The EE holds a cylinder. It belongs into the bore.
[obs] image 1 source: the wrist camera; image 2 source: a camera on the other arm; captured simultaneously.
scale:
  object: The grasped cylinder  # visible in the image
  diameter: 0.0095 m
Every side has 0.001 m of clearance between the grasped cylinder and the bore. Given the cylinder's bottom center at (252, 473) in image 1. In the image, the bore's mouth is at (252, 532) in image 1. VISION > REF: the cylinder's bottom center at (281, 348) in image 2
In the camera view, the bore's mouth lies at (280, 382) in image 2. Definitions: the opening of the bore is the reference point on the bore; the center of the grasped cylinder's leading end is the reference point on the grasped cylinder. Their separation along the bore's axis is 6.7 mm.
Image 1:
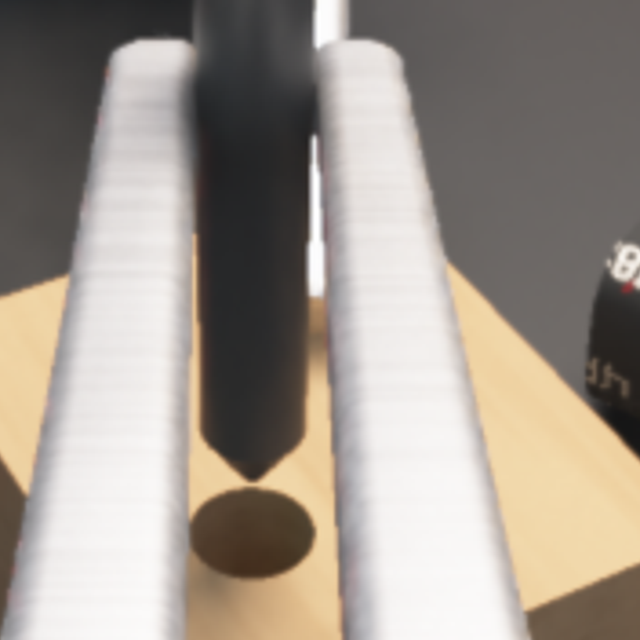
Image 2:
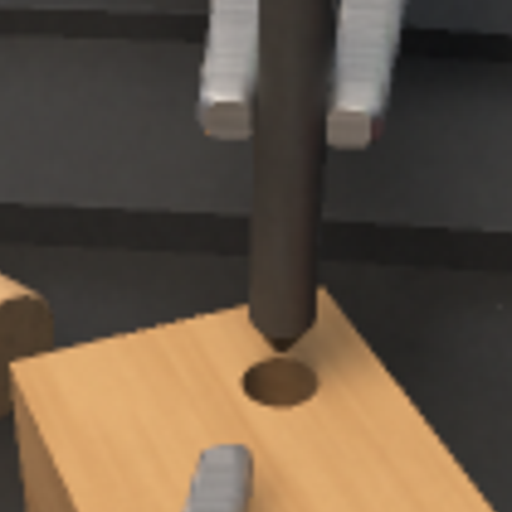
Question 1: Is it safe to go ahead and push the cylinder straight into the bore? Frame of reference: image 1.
Yes. It's lined up and straight, so slide it straight in.
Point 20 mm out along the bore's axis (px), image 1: (253, 360)
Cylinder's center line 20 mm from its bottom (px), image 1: (253, 295)
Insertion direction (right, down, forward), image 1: [0.00, 0.84, 0.54]
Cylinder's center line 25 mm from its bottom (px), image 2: (287, 204)
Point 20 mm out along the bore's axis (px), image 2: (284, 273)
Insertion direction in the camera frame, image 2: [-0.07, 0.75, 0.66]
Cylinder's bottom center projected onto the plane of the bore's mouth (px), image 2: (280, 383)
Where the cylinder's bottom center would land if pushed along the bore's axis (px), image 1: (251, 529)
